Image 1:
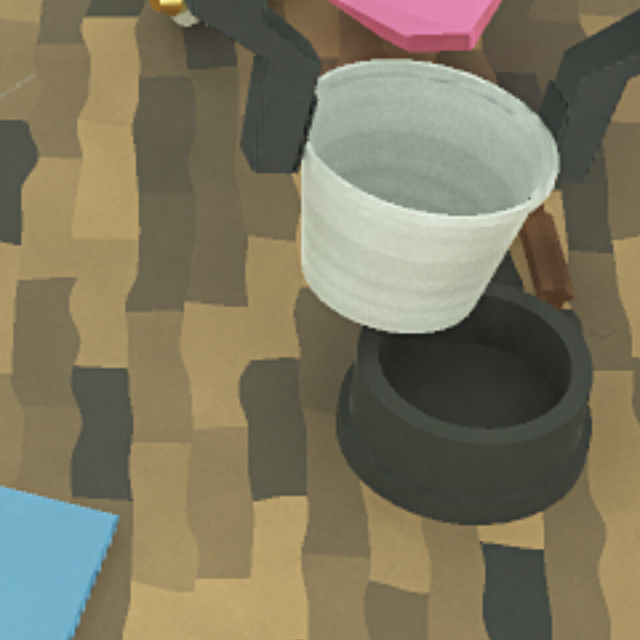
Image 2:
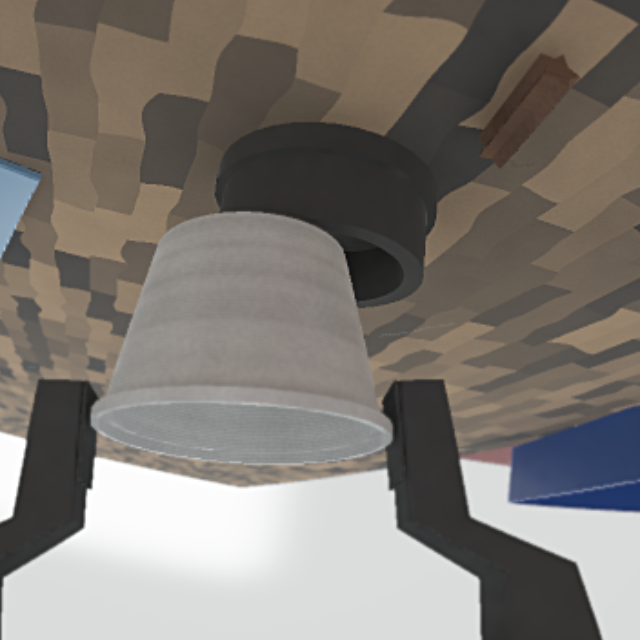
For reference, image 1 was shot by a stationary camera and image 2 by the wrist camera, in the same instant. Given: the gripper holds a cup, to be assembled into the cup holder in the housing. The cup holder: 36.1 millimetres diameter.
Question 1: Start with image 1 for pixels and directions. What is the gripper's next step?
Swing the cup's back end 5° to the left and 6° toward the viewer, pivoting on its leading end. Move the cup 18.2 mm to the right and 10.5 mm toward the viewer. Then guide it straight in.
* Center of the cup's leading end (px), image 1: (389, 275)
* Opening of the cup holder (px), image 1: (475, 359)
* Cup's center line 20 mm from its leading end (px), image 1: (413, 190)
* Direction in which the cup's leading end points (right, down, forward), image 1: [-0.14, 0.74, 0.66]
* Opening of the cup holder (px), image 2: (316, 269)
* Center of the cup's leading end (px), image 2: (250, 260)
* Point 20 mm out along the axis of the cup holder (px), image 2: (303, 362)
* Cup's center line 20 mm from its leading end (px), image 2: (244, 368)
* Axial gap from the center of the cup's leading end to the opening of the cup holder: 7.7 mm
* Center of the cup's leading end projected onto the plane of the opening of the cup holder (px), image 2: (257, 222)
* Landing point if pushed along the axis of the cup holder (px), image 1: (385, 305)

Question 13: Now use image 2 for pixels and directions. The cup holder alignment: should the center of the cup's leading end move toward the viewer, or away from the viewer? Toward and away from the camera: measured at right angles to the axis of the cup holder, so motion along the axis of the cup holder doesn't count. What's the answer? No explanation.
Away

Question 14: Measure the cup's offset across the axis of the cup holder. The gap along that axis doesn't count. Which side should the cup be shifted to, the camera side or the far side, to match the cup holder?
The far side, 16.8 mm.
